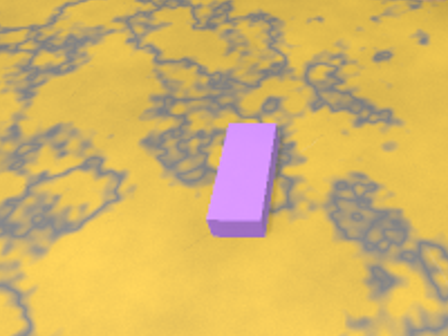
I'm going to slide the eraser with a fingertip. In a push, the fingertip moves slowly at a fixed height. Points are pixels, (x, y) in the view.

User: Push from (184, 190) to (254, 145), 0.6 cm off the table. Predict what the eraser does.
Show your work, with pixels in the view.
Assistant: In the view, it goes mostly right.
The center of mass is at (246, 177).
The push's line passes above the center of mass.
Pushing right, above the center of mass, turns it clockwise.
Answer: It slides, and turns clockwise by about 30° (seen from above).
